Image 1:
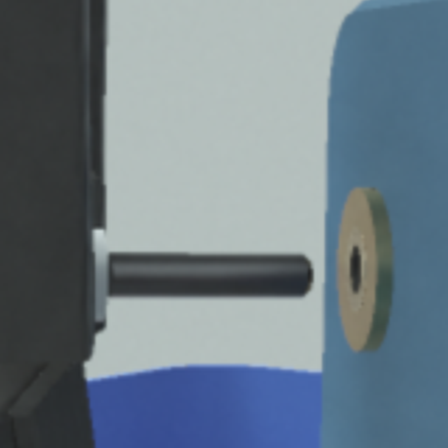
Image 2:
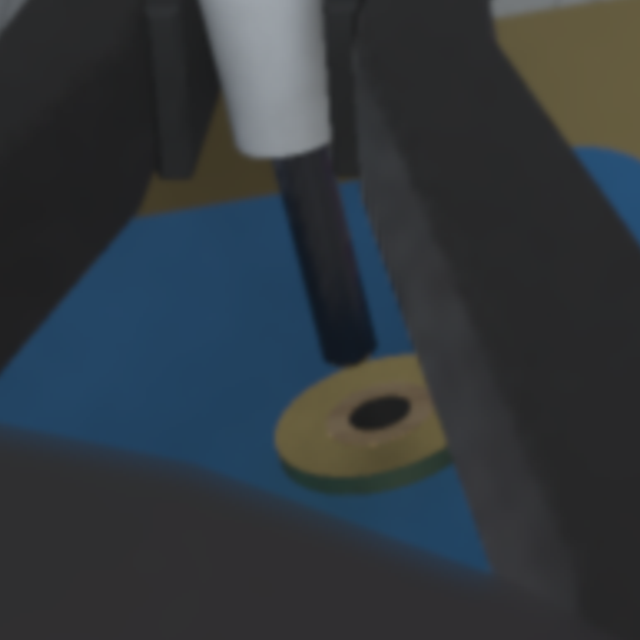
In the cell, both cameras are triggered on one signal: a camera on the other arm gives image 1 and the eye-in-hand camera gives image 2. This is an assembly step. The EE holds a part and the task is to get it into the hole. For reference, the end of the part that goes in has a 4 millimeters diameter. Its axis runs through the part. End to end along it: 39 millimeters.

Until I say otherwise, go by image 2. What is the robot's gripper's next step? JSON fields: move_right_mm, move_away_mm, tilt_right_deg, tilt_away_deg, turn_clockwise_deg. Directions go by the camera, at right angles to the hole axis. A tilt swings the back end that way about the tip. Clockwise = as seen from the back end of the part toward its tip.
{"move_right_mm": 1.0, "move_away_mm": -0.7, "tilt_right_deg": 0, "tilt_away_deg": 0, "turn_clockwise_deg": 0}
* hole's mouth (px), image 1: (356, 269)
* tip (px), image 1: (309, 275)
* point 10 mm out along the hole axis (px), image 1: (246, 269)
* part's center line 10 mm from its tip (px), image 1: (197, 275)
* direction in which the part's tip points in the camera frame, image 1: [0.91, 0.00, 0.41]
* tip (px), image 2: (351, 357)
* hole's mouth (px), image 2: (380, 413)
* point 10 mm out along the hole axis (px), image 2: (349, 290)
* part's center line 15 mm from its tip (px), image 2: (304, 168)
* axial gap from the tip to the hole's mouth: 4 mm
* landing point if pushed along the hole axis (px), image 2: (365, 412)
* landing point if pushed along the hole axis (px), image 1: (358, 275)
